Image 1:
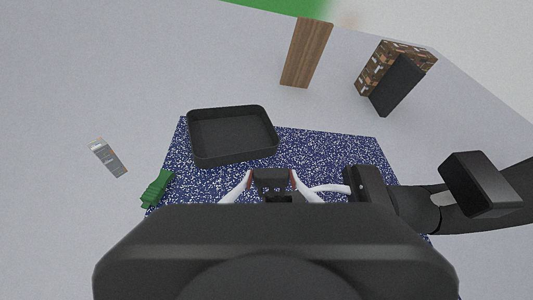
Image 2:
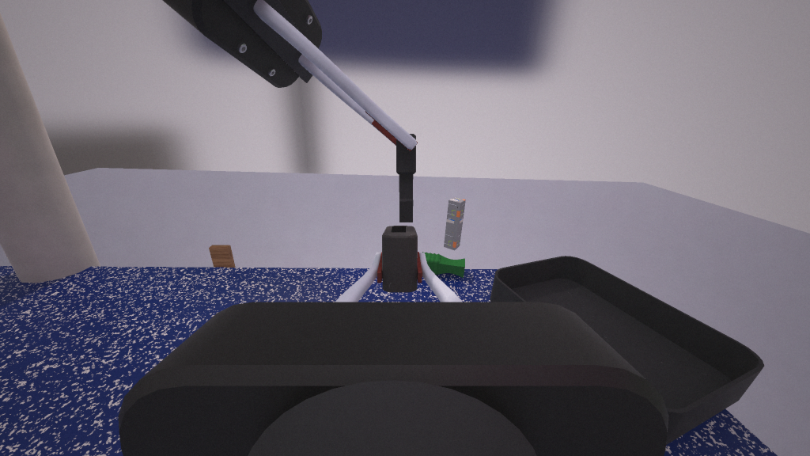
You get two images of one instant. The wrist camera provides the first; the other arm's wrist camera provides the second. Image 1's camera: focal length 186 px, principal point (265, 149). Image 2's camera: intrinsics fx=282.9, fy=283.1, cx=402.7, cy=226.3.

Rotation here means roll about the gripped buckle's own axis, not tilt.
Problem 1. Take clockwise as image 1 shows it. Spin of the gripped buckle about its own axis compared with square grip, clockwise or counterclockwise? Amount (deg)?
0 degrees
